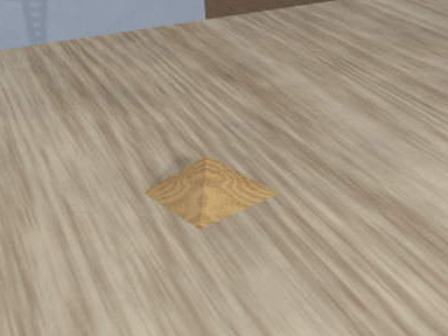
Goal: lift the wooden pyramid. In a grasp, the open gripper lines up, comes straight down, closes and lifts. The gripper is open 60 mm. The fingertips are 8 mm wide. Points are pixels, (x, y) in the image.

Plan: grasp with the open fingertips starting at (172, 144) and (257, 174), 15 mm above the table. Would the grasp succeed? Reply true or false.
false
